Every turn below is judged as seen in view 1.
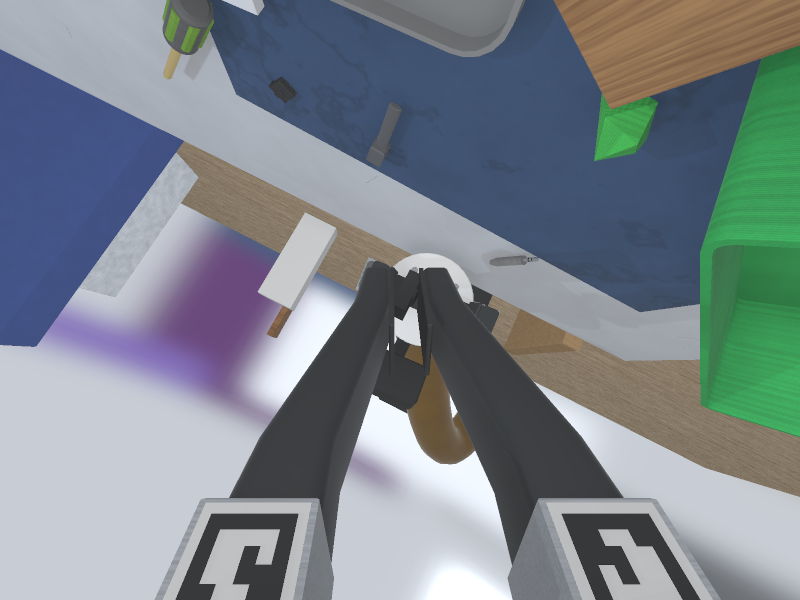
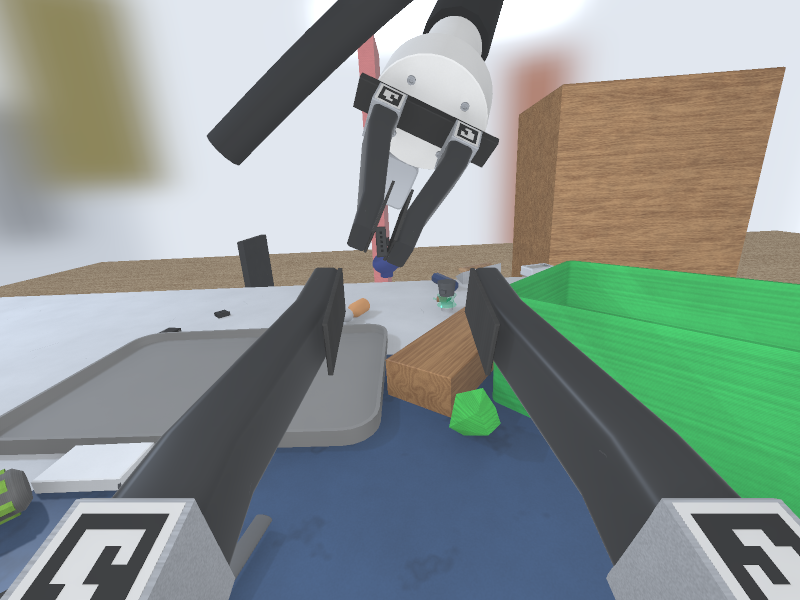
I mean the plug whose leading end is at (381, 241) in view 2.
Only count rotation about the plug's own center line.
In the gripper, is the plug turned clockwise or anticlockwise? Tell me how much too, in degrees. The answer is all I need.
26° clockwise
